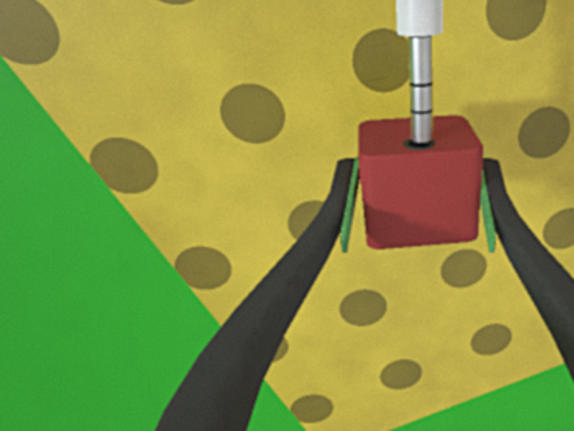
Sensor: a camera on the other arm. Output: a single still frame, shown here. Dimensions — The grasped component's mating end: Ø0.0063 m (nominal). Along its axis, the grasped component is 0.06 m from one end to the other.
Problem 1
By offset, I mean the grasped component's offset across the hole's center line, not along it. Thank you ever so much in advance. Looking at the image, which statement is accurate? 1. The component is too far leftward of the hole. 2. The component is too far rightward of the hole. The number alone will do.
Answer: 2

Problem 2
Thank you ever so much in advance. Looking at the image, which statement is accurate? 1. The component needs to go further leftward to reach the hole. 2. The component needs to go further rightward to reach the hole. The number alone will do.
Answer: 1

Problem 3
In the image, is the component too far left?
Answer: No
